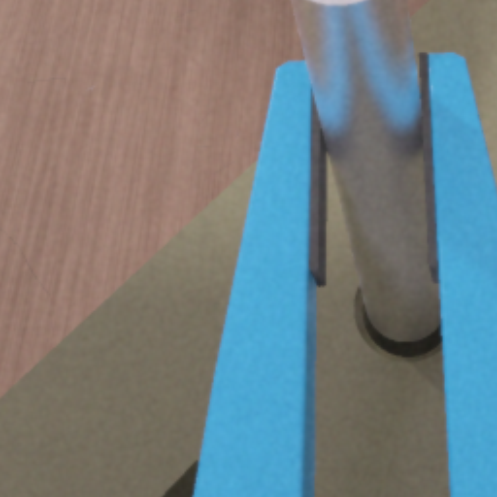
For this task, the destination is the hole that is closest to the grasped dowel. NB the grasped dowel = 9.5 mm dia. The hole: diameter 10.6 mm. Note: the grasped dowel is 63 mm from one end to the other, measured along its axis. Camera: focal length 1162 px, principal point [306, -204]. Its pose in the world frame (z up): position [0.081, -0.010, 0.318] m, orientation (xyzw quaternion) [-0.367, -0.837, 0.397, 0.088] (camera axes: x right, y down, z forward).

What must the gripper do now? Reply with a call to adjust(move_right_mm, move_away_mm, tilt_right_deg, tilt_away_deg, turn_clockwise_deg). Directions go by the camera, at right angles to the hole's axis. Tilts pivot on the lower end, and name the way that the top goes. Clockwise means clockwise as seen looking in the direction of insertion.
adjust(0.0, -0.2, 0, 0, 0)
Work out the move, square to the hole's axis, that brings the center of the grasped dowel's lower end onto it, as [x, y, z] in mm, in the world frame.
[0.2, 0.2, 0.0]
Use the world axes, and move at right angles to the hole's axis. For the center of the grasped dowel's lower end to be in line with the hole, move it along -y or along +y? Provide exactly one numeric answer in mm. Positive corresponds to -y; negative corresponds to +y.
-0.2
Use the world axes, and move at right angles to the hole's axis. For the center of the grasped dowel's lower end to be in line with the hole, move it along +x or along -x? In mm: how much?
0.2 mm +x
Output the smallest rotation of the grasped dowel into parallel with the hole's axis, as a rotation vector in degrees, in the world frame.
[0, 0, 0]
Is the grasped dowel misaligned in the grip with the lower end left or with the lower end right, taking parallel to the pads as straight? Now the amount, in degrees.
1° left
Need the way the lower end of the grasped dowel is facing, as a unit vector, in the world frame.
[0.00, 0.00, -1.00]
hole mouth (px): [406, 306]
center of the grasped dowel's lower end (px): [405, 300]
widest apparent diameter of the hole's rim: 91 px
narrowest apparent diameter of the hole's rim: 91 px
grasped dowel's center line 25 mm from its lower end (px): [385, 192]
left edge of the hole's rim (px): [362, 315]
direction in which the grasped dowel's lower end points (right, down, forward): [0.14, 0.73, 0.67]
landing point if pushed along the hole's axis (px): [406, 304]
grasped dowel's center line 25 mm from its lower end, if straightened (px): [384, 192]
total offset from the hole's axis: 0.2 mm
